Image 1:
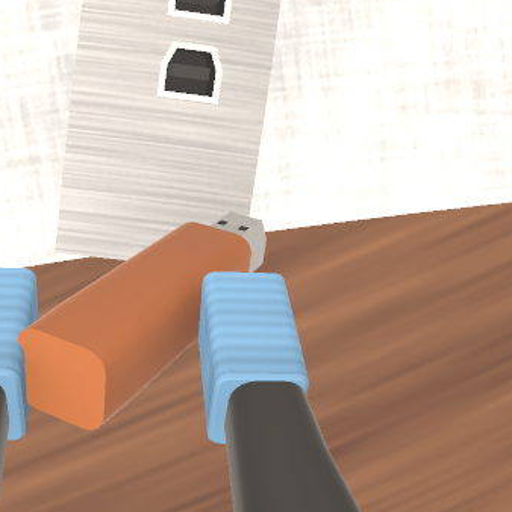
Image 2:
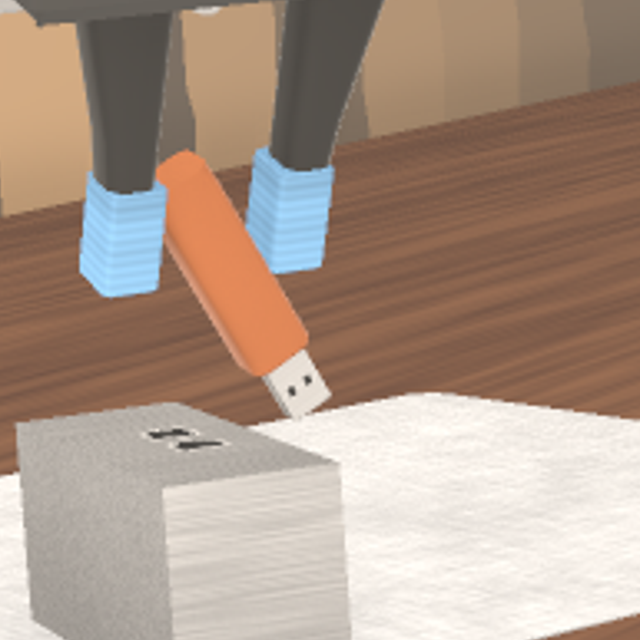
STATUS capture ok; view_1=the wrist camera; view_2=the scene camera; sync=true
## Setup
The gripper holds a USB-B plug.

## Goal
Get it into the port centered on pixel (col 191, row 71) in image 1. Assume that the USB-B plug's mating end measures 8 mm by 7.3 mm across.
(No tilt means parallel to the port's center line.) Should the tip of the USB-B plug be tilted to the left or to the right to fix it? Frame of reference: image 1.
The tip should be tilted to the left.
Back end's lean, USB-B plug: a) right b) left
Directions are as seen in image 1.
b
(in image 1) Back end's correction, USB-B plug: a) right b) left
a
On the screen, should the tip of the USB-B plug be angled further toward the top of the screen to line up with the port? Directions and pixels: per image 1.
No
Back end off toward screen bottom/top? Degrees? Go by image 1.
Toward screen bottom, 7°
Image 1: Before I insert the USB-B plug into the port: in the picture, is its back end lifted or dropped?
Dropped
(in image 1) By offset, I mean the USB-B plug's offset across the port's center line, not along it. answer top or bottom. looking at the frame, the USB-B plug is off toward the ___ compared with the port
bottom
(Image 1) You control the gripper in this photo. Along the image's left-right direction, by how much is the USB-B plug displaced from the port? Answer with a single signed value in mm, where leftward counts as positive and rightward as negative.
-8.2 mm
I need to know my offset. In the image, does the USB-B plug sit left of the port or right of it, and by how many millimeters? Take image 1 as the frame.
Right of it, 8.2 mm
